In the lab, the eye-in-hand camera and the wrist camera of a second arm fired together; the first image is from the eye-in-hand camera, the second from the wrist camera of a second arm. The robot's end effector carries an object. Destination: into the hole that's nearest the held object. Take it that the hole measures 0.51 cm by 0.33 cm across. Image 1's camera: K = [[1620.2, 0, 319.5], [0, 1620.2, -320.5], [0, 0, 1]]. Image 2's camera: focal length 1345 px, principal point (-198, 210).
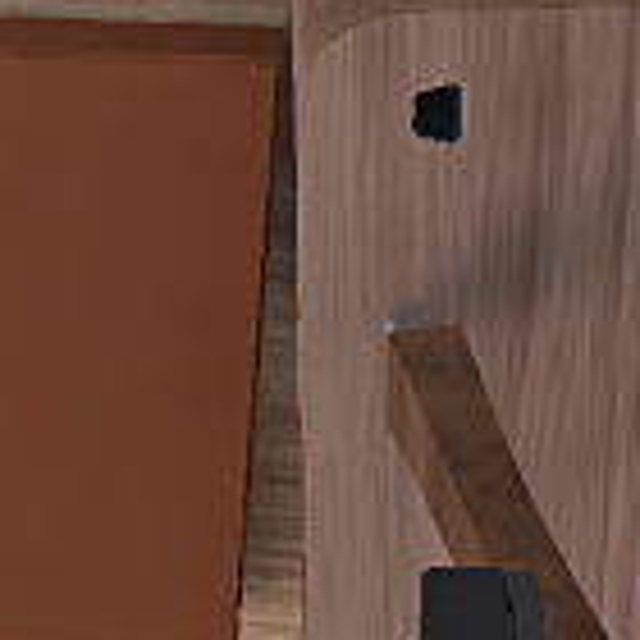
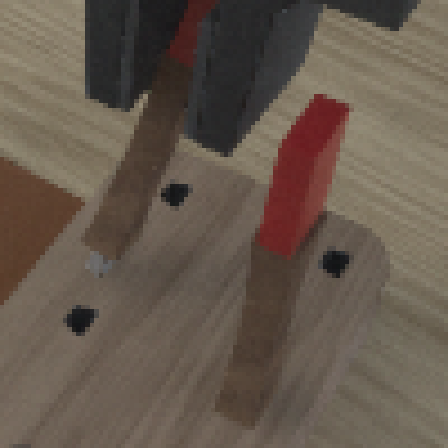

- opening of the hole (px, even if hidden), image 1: (431, 409)
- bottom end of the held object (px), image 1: (404, 328)
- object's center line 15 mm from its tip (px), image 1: (459, 455)
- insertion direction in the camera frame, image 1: [-0.04, -0.38, 0.93]
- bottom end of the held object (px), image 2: (98, 266)
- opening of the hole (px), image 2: (79, 318)
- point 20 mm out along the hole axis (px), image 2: (88, 225)
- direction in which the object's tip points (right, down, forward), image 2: [-0.15, 0.69, 0.71]
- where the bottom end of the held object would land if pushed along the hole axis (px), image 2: (97, 269)
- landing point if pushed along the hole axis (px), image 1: (403, 321)
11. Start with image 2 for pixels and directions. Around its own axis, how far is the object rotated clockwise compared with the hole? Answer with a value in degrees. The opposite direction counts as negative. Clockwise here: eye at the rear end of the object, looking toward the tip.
2
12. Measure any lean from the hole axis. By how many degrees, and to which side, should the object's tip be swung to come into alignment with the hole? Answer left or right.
13 degrees, right
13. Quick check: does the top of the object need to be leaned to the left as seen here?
Yes.
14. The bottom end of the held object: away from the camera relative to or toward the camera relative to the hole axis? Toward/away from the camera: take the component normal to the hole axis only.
away
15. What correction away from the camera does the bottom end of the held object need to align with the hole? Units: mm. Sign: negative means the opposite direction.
-9.4
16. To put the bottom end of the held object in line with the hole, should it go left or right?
left
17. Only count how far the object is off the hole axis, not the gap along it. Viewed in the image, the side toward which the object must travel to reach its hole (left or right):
Left
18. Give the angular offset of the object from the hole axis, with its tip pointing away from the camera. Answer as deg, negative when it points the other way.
-5
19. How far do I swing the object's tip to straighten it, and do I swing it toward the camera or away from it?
5°, away from the camera
